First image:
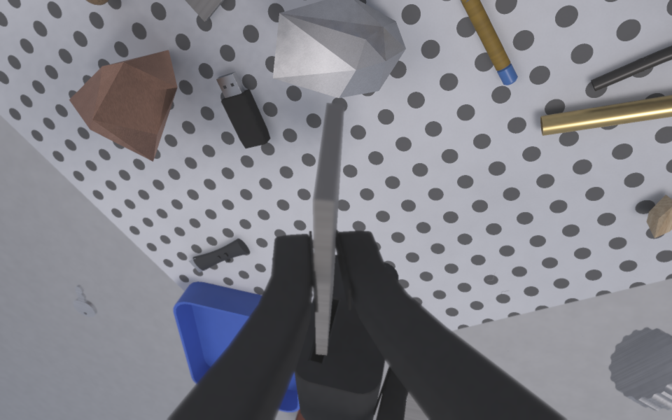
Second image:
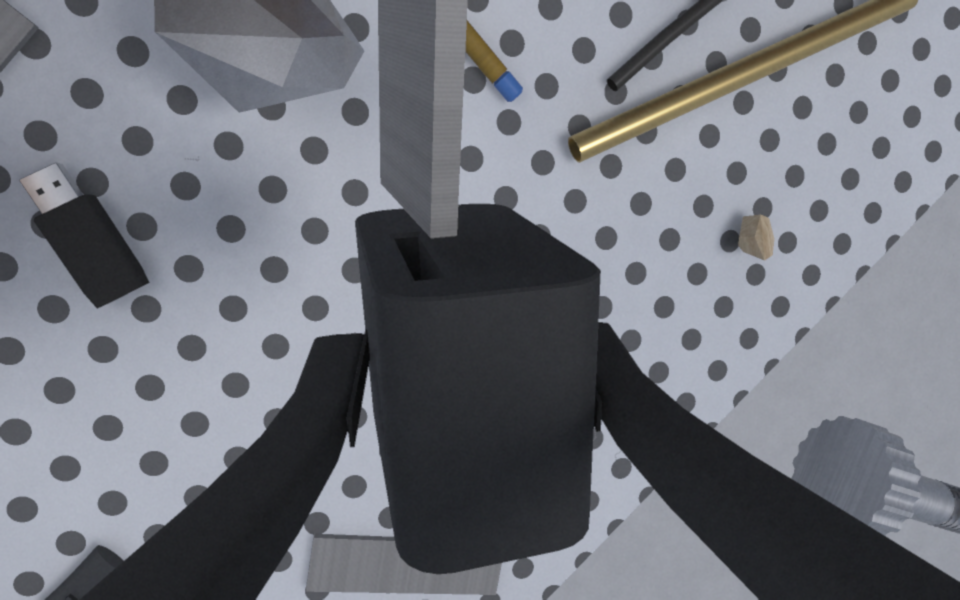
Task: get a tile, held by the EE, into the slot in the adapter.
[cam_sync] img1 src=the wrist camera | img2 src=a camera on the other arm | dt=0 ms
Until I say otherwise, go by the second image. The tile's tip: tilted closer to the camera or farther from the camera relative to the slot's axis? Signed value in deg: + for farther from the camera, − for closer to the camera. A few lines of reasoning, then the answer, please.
If it were straight, the tile would be seen about 79° from end-on
It's seen about 72° from end-on
Its tail end leans 79 - 72 = 7° closer to the camera, so its tip points farther from the camera
Answer: 7
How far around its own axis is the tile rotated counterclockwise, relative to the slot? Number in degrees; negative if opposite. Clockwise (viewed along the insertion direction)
9
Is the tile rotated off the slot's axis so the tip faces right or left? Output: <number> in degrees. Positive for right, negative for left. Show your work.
Tip at (414, 208)
20 mm back along its center line: (416, 37)
If it were straight, that would be at (403, 37)
The difference has a component of 12.4 px right
At about 8.77 px/mm, that's 12.4 / 8.77 = 1.4 mm
Its tail end leans asin(1.4 / 20) = 4° that way, so its tip points left
Answer: -4
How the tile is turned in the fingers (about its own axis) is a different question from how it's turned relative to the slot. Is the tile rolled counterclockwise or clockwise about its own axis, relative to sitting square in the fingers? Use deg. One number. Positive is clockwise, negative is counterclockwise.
10
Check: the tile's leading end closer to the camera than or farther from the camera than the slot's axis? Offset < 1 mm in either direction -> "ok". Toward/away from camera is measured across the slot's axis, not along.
ok
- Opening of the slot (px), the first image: (325, 327)
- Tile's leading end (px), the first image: (325, 319)
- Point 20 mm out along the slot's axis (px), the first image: (324, 293)
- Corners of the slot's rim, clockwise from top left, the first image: (328, 297), (339, 299), (322, 362), (310, 359)
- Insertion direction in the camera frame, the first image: [-0.01, 0.68, 0.73]
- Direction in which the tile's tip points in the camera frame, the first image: [-0.04, 0.58, 0.82]
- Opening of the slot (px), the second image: (417, 252)
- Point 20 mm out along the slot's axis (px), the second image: (407, 91)
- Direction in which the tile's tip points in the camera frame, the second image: [-0.06, 0.89, 0.45]
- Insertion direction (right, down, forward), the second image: [0.02, 0.94, 0.34]
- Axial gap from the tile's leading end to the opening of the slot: 6.0 mm
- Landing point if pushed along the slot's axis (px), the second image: (417, 253)
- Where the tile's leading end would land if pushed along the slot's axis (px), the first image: (325, 328)
